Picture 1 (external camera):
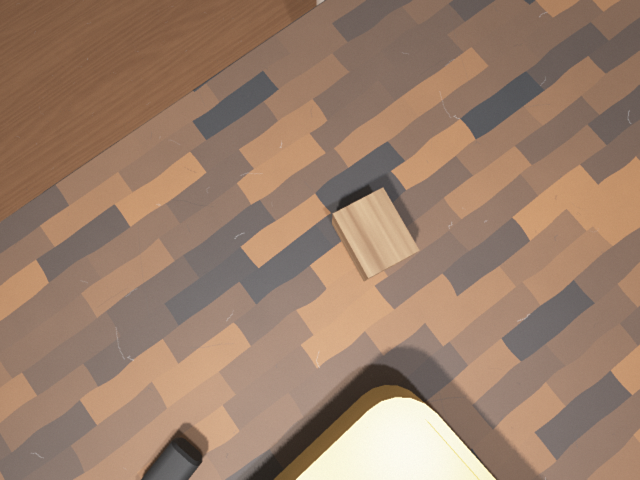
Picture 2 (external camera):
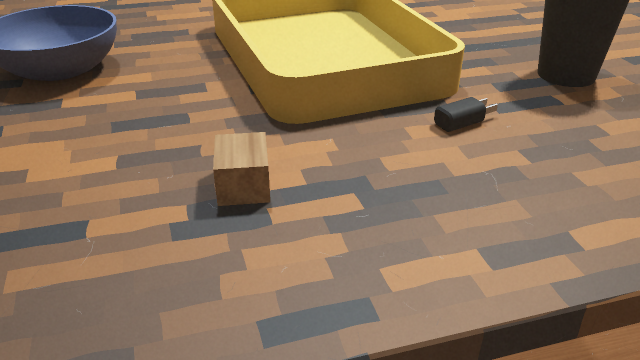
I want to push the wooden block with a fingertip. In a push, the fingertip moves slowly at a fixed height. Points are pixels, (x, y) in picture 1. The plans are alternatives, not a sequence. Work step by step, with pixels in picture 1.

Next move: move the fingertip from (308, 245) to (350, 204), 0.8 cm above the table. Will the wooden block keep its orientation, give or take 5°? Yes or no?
Center of mass: (373, 236)
Looking along the push, its line passes 2.7 cm left of the center of mass.
Pushing on the left turns it clockwise.
Answer: No

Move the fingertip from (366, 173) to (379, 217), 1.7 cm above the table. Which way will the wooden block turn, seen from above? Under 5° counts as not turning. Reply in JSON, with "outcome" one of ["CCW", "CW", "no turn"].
Center of mass: (373, 236)
Looking along the push, its line passes 0.7 cm left of the center of mass.
Pushing on the left turns it clockwise.
Answer: {"outcome": "CW"}
